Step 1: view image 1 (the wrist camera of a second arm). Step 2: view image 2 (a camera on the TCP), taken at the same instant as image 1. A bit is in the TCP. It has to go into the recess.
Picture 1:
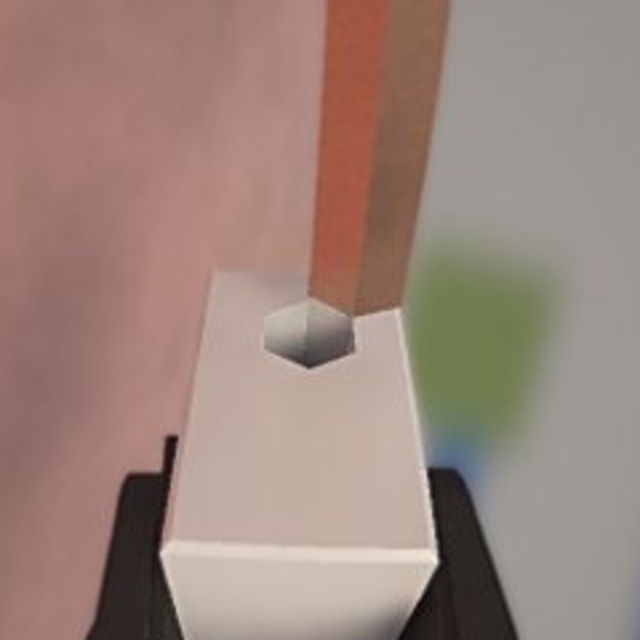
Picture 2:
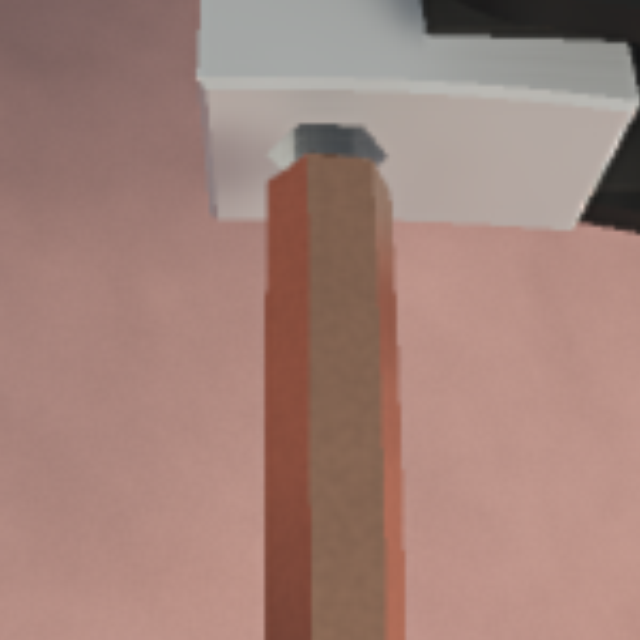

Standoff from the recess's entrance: 5.3 mm
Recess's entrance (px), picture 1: (309, 332)
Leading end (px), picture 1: (355, 289)
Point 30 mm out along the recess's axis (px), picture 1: (332, 12)
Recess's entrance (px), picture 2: (327, 155)
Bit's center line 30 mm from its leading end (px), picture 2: (335, 560)
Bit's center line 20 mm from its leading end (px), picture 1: (381, 76)
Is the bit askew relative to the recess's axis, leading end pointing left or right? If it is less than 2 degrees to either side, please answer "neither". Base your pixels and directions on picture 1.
neither
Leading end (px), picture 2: (329, 180)
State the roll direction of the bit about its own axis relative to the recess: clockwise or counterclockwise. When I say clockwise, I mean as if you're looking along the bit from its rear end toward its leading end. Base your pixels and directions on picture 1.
Clockwise
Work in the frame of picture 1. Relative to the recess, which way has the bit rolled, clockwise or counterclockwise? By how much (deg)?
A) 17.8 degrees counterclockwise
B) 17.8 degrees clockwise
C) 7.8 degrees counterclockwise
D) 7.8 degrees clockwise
D
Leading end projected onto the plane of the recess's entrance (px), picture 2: (327, 127)
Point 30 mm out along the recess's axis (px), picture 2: (336, 500)
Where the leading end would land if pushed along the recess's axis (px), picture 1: (349, 333)
